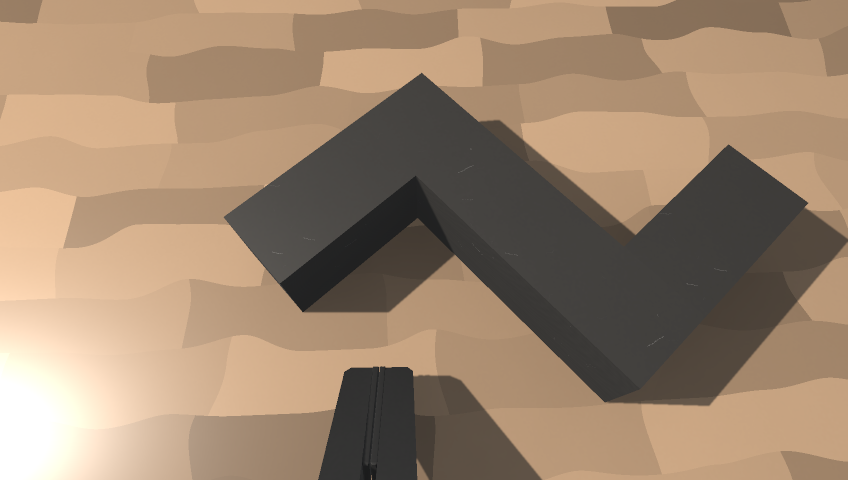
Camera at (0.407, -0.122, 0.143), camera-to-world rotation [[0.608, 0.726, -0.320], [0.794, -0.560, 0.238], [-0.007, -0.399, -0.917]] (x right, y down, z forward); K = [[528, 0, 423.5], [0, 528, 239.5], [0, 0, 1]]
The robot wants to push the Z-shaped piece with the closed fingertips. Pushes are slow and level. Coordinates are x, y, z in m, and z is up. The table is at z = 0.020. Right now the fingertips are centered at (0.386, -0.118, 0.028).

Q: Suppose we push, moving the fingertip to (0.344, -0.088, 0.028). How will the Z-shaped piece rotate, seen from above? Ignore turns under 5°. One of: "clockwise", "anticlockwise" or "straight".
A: clockwise

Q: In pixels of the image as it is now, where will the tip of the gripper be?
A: (381, 165)
